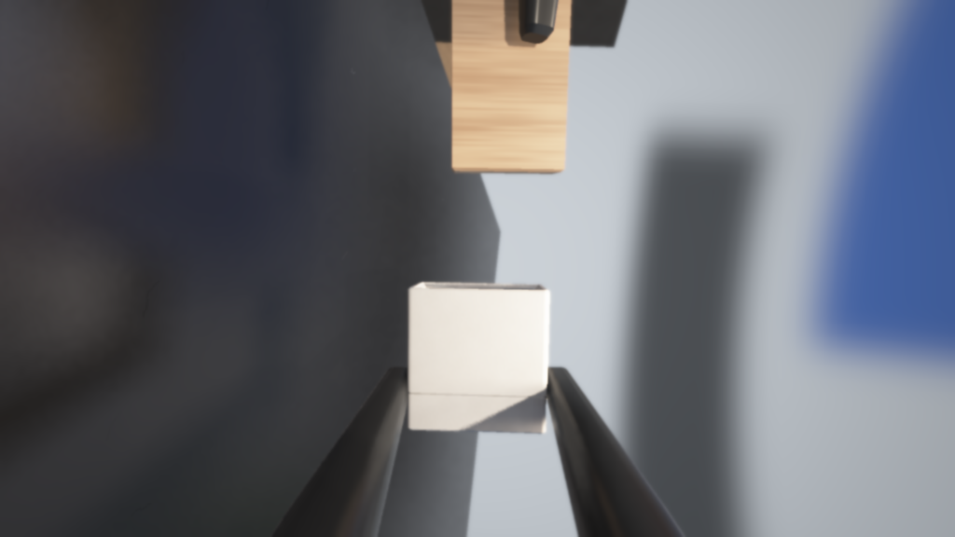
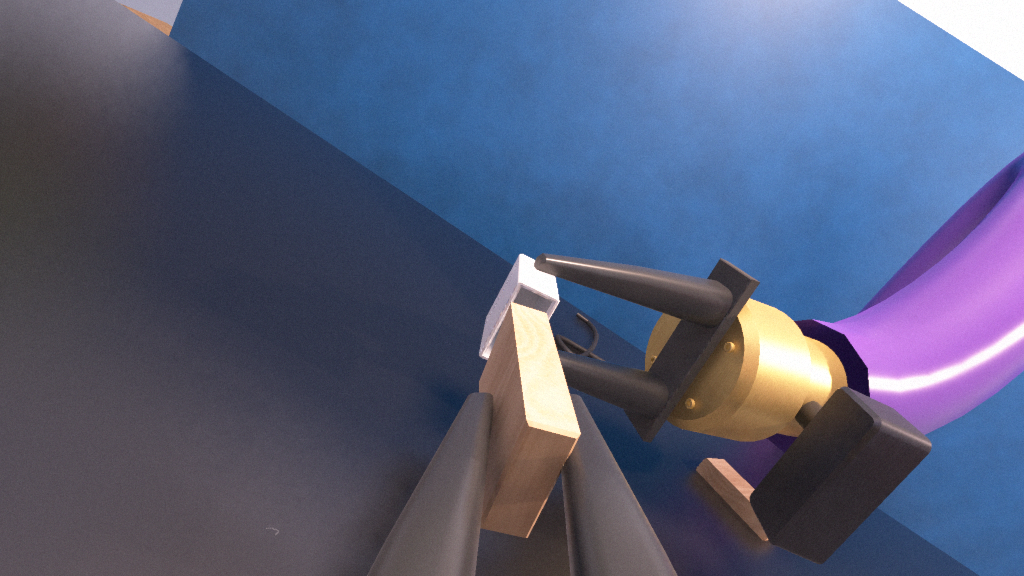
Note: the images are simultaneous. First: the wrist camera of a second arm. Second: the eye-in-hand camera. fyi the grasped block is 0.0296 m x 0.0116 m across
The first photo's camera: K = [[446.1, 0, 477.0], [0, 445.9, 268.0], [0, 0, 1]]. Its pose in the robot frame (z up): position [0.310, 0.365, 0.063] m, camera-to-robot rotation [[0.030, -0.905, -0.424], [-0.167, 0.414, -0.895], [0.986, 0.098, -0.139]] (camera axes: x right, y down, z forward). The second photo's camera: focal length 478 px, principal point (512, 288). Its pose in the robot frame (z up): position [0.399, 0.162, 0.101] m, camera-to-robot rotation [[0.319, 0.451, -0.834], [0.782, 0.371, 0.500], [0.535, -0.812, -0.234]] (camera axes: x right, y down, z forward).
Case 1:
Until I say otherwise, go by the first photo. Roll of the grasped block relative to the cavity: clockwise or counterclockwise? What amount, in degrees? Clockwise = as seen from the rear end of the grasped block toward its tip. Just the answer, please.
counterclockwise, 6.5°

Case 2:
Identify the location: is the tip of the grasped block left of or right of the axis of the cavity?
right

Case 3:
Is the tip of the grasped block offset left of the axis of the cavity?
no

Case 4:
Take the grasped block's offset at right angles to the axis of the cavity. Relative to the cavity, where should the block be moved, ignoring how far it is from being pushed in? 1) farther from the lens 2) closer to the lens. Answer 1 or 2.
2

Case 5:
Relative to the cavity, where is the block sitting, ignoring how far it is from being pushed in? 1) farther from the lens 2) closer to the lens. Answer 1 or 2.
1

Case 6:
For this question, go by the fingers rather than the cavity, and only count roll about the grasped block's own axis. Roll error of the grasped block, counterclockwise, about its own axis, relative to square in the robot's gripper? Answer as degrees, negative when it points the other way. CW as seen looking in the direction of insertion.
-20.3

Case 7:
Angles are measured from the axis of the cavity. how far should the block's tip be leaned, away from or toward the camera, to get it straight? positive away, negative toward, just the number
-5.6°

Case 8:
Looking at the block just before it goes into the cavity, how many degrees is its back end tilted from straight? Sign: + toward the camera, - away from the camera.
+5.6°

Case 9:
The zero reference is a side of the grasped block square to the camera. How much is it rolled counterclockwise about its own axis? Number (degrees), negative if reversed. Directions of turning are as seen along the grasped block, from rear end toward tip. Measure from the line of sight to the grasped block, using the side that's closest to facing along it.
7.3

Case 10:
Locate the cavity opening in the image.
(479, 286)

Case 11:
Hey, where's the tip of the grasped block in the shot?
(505, 172)

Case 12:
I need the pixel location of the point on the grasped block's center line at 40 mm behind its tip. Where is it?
(508, 16)

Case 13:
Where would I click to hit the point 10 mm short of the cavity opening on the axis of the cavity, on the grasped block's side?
(479, 248)

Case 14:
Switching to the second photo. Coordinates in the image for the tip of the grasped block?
(511, 347)

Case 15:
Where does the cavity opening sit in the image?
(518, 329)

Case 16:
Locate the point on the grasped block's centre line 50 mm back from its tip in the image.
(524, 461)

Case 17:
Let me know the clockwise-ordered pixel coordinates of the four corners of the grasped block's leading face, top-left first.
(512, 303), (542, 313), (511, 387), (482, 379)

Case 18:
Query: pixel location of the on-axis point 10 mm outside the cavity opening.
(517, 340)

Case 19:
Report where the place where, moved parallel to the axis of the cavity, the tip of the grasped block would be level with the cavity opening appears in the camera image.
(514, 309)

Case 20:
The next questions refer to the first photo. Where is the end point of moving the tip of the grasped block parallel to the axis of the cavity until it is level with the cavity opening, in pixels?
(504, 284)

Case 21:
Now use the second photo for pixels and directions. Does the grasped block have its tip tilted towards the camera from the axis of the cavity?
yes
